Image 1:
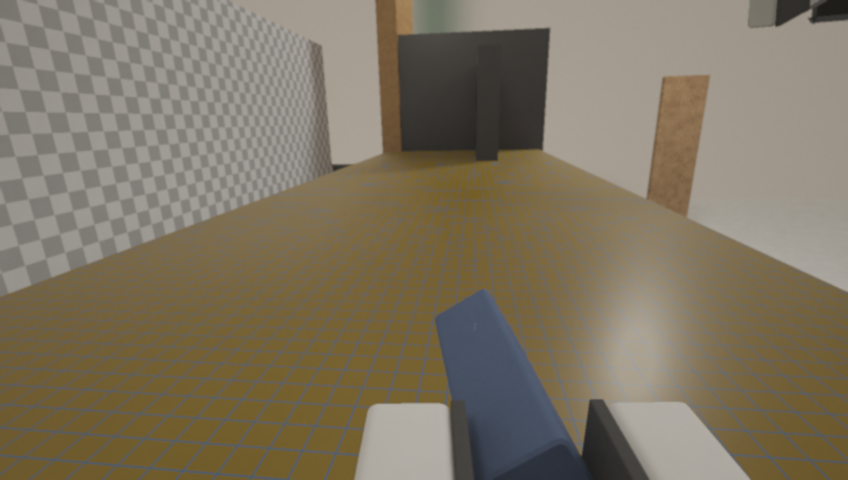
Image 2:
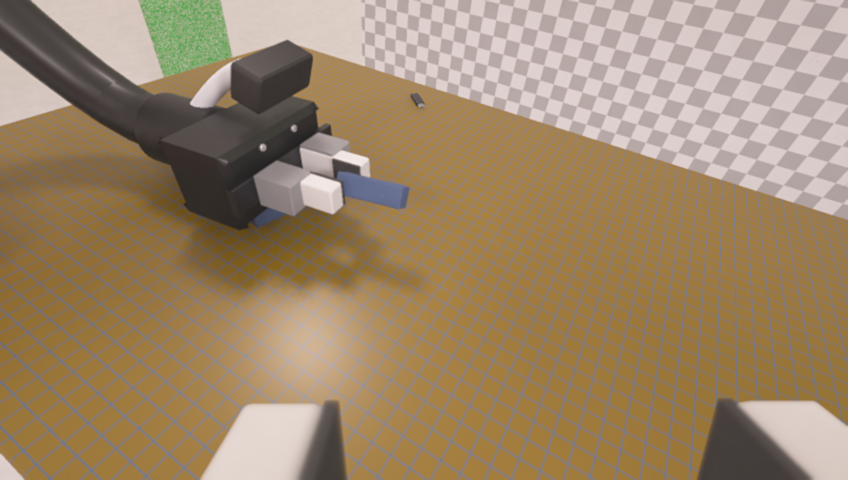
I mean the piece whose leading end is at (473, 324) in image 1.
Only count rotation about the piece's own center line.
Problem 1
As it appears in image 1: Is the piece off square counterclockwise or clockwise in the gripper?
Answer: Counterclockwise
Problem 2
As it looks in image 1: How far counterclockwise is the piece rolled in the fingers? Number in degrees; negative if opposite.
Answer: 31
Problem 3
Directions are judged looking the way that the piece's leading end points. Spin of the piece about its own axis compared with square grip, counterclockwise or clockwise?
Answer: Counterclockwise
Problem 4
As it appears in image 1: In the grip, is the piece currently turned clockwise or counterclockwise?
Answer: Counterclockwise
